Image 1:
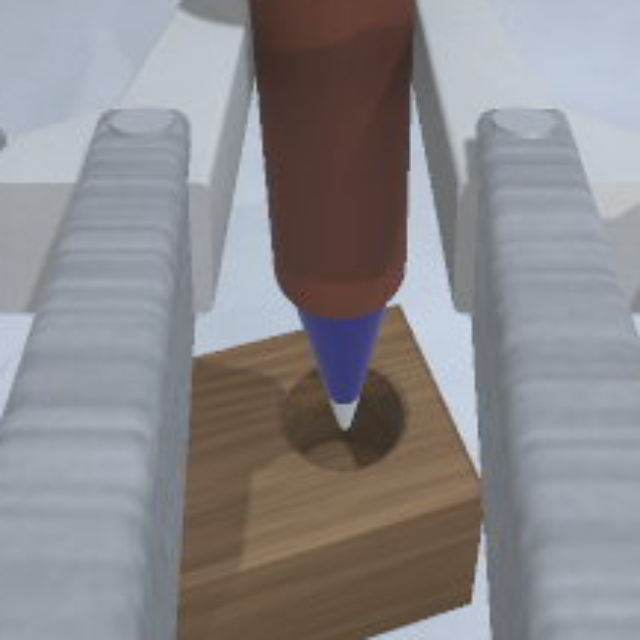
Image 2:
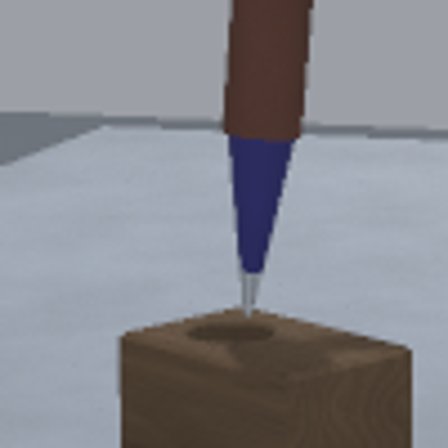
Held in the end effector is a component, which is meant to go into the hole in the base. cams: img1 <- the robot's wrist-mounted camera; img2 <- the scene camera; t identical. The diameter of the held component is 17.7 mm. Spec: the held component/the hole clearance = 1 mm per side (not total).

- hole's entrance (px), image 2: (229, 330)
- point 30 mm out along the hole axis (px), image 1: (344, 287)
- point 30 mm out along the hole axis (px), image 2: (228, 198)
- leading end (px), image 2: (247, 314)
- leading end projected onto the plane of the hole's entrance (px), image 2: (247, 328)
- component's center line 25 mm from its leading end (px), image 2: (256, 205)
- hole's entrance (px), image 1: (343, 410)
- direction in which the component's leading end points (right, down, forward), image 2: [-0.06, 0.96, 0.28]
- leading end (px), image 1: (344, 424)
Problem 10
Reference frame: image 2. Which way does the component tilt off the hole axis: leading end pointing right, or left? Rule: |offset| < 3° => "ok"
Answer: left
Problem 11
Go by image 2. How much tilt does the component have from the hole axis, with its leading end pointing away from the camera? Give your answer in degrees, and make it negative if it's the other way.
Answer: -1
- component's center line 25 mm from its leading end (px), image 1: (341, 332)
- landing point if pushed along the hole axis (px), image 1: (344, 436)
